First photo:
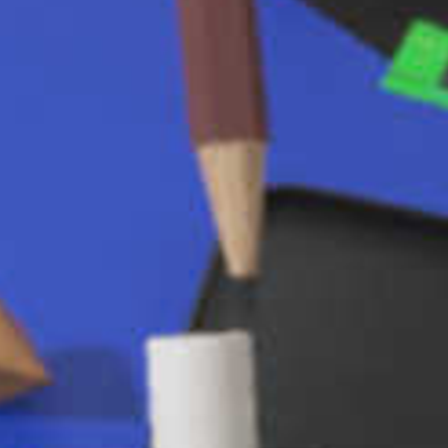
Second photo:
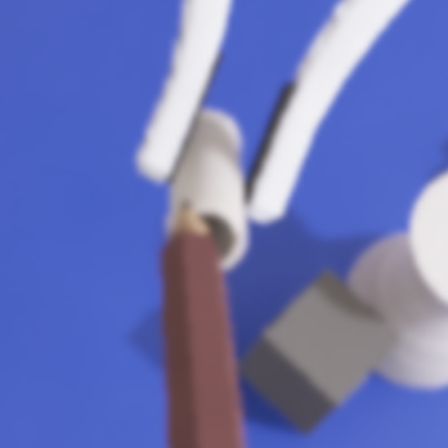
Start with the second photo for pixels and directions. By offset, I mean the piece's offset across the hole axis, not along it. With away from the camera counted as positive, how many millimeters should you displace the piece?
7 mm
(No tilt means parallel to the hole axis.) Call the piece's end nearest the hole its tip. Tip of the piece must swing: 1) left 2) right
2
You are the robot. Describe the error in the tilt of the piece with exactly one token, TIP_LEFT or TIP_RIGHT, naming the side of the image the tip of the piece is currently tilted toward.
TIP_LEFT
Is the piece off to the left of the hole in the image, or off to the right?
It's off to the left.
